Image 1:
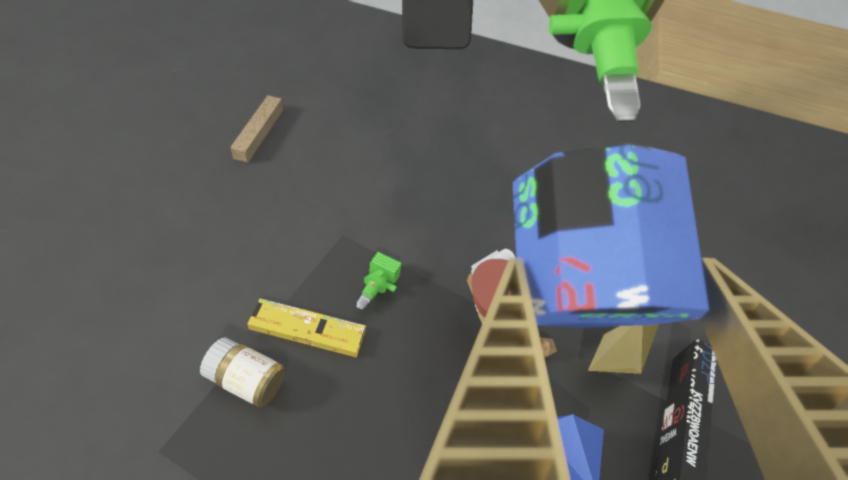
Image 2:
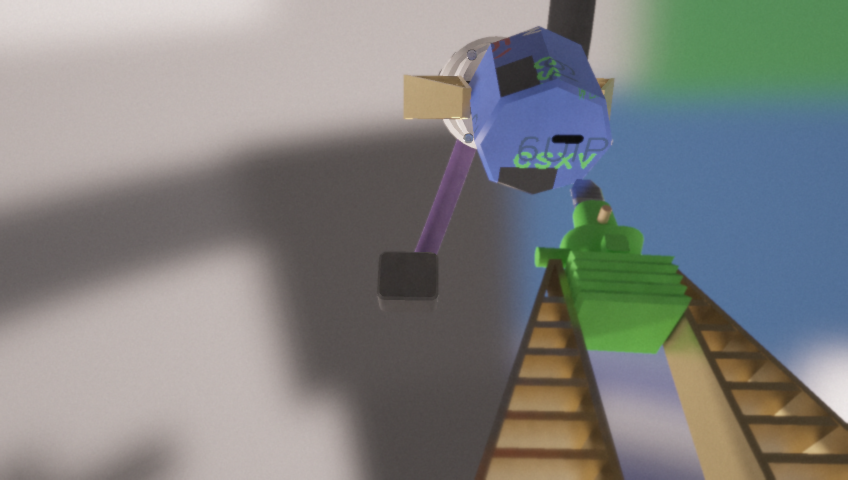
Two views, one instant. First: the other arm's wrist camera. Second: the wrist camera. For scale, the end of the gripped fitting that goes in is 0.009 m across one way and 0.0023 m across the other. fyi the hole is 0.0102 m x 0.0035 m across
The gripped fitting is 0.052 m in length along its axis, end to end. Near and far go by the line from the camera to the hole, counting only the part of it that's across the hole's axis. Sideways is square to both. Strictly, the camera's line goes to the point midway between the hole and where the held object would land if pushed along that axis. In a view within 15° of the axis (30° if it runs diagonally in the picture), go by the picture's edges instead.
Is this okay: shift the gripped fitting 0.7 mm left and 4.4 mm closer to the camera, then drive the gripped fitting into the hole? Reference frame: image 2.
Not yet. Swing the gripped fitting's rear end 2.2° right, pivoting on its tip. Then make that move, and guide it straight in.
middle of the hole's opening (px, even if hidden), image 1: (618, 180)
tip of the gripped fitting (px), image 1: (626, 120)
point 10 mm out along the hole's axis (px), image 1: (614, 146)
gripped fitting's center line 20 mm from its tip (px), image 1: (615, 57)
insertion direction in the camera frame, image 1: [0.00, 0.96, -0.27]
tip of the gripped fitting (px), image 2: (583, 180)
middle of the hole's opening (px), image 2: (567, 139)
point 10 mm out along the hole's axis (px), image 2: (573, 158)
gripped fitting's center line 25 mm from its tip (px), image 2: (599, 241)
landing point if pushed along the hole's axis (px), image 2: (573, 148)
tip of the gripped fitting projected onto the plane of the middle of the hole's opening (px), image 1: (632, 175)

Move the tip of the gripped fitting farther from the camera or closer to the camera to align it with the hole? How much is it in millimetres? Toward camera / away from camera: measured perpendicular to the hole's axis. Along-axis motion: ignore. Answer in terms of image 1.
2.3 mm farther

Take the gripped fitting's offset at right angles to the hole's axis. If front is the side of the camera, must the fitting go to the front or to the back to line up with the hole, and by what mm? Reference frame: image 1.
To the back, 2.3 mm.
